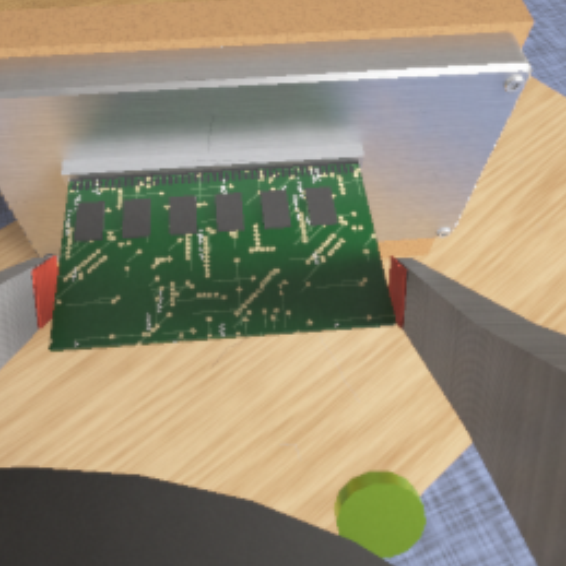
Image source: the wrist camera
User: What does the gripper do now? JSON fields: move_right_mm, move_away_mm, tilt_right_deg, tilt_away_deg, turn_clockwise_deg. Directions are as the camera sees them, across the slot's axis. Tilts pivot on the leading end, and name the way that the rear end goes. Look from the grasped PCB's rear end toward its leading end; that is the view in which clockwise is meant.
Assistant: {"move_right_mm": -0.1, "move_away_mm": 0.1, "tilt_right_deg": 0, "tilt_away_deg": 0, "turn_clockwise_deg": 0}
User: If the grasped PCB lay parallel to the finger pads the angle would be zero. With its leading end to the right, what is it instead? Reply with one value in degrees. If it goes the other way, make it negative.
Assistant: -5
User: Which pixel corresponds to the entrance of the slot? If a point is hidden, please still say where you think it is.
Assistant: [215, 171]
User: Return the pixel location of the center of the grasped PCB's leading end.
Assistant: [215, 173]
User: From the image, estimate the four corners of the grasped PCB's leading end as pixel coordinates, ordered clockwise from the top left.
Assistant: [76, 180], [351, 163], [350, 167], [77, 184]
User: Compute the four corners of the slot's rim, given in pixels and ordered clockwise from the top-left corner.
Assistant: [74, 177], [352, 160], [351, 164], [76, 181]
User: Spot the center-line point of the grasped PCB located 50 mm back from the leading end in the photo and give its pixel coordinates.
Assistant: [223, 309]
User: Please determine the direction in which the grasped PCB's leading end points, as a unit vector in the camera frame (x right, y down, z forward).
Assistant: [-0.08, -0.85, 0.52]
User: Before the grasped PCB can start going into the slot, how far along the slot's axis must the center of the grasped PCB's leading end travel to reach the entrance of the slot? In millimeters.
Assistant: 1.1 mm
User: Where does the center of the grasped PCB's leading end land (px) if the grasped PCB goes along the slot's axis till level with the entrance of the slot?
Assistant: [215, 171]
